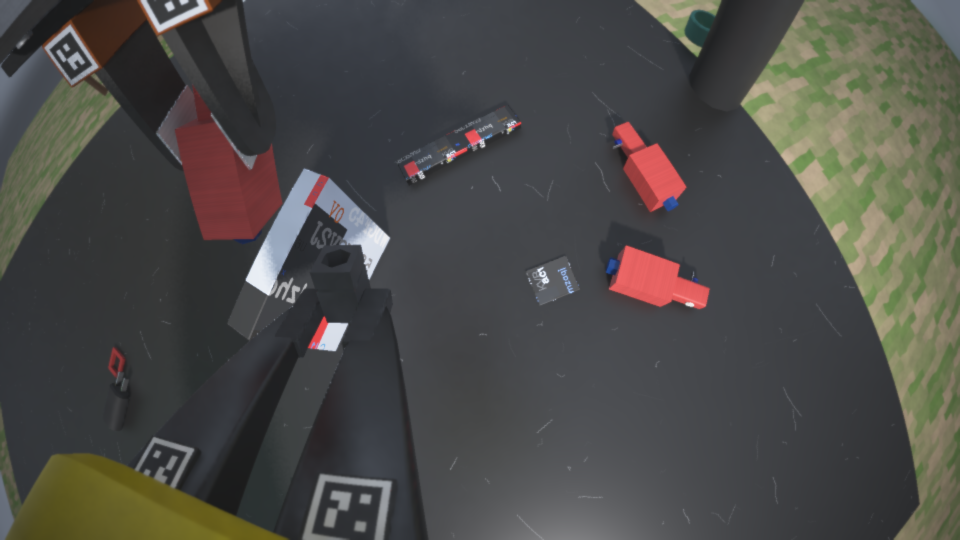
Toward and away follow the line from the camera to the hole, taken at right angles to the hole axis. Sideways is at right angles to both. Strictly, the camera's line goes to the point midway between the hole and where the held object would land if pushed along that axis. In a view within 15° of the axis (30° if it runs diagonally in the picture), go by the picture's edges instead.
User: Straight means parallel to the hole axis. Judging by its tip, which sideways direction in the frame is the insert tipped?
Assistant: Left
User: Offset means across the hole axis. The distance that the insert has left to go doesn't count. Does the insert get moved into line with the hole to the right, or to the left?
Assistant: right
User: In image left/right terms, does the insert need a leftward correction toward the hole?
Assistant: No
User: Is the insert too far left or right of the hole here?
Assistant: left
